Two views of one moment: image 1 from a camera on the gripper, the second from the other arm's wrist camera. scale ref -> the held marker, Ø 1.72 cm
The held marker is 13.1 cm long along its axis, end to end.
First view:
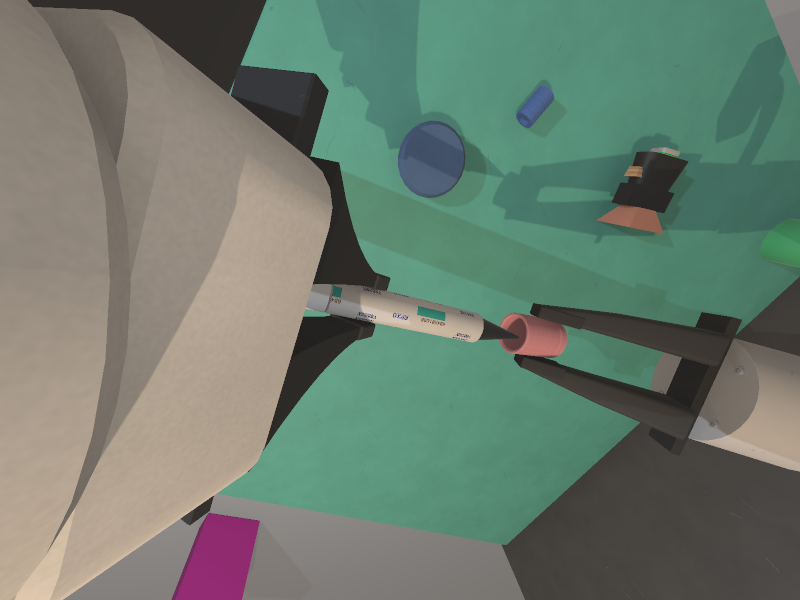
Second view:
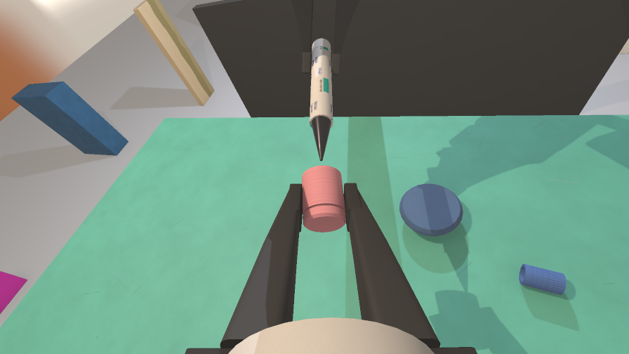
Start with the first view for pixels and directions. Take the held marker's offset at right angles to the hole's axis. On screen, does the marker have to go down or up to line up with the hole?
Up
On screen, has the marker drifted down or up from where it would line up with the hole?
Down
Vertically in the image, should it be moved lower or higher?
Higher
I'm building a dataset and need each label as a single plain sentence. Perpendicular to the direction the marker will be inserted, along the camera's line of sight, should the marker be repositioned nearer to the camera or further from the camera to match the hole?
It should be repositioned further from the camera.
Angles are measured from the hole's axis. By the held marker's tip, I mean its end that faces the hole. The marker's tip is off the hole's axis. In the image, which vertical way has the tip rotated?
Down
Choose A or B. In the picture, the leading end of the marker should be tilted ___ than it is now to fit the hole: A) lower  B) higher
B
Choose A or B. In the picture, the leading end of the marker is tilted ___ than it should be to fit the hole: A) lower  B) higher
A
